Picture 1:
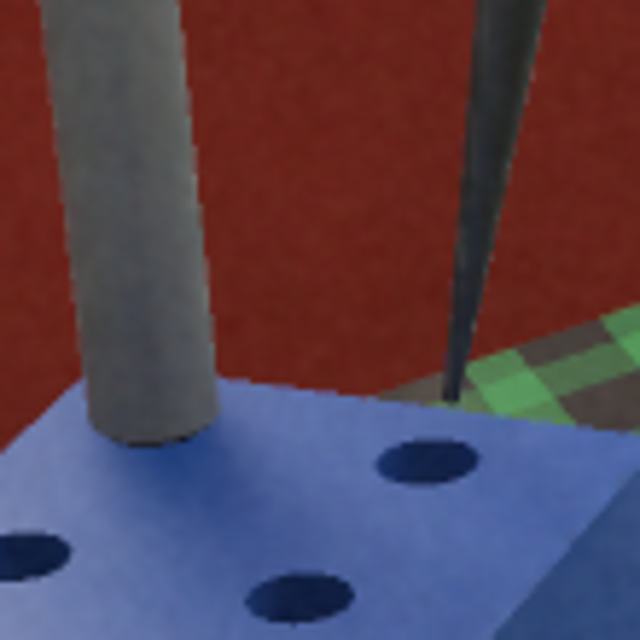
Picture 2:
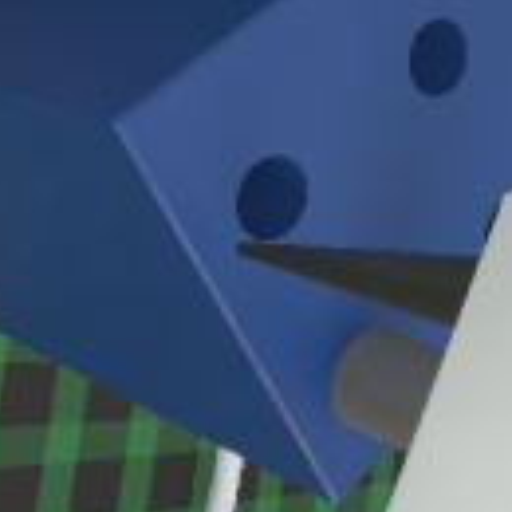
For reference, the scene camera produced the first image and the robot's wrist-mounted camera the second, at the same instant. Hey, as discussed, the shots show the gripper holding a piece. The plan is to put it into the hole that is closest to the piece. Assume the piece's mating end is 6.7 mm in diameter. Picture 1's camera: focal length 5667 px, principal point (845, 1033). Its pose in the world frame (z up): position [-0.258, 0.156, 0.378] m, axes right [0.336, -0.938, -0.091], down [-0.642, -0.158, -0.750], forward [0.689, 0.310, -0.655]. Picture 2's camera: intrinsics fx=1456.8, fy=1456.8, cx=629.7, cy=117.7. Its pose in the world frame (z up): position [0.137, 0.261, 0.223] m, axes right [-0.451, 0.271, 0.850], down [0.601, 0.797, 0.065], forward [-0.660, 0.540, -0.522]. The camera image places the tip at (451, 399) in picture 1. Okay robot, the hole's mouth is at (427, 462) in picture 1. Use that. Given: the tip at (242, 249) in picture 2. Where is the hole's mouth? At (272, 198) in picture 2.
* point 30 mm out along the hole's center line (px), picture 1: (398, 106)
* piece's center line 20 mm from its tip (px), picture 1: (485, 172)
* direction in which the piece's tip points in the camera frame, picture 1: [-0.17, 0.82, 0.55]
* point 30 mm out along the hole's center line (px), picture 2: (498, 270)
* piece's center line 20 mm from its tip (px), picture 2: (358, 271)
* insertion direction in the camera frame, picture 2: [-0.77, -0.16, 0.62]
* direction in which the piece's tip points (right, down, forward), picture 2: [-0.67, -0.02, 0.74]
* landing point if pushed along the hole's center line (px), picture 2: (226, 243)
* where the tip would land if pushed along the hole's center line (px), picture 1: (453, 427)
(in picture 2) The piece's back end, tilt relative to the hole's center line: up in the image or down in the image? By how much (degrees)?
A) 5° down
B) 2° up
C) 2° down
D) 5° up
D
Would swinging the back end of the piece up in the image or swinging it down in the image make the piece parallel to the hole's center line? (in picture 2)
down
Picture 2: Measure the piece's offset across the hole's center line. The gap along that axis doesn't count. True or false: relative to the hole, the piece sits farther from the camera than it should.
False
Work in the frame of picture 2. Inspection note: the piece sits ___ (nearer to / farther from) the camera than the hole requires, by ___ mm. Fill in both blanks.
Nearer to, 3.2 mm
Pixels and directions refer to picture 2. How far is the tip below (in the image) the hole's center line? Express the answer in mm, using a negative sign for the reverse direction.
5.3
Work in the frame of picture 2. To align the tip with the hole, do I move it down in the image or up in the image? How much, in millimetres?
5.3 mm up
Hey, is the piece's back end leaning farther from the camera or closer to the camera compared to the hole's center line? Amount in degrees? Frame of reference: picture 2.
11° closer
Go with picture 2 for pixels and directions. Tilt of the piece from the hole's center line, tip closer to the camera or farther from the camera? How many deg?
11° farther
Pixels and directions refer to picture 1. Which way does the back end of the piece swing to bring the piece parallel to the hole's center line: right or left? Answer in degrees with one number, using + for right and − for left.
-12
